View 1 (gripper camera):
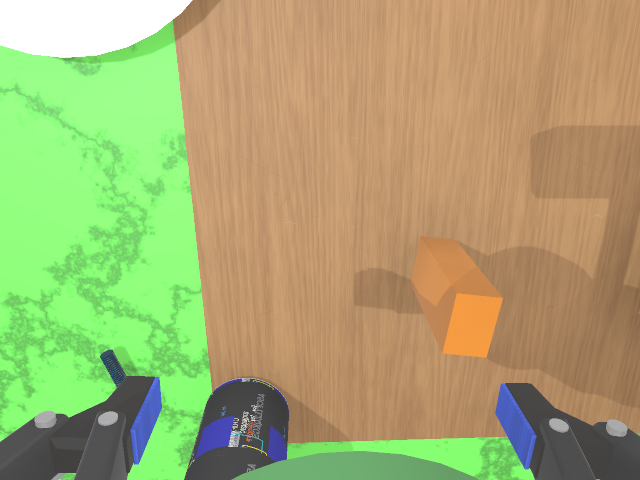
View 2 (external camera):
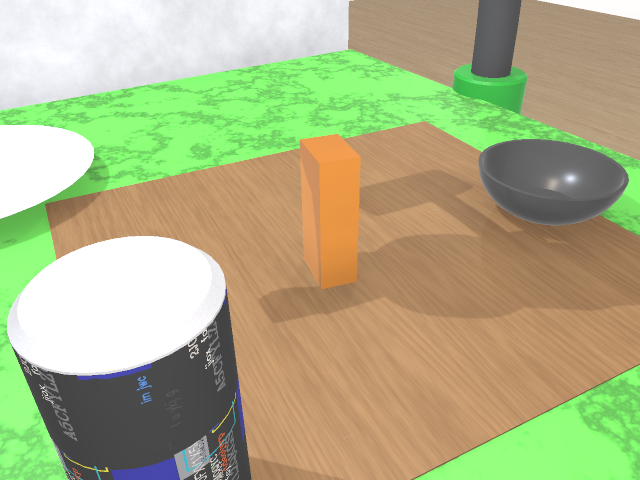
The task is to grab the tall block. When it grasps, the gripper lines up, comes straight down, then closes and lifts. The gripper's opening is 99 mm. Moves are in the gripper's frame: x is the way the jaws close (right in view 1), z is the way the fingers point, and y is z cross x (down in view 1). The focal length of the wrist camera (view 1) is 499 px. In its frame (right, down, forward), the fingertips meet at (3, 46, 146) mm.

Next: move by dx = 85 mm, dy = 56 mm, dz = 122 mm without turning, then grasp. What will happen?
It's held firmly, and lifts cleanly.
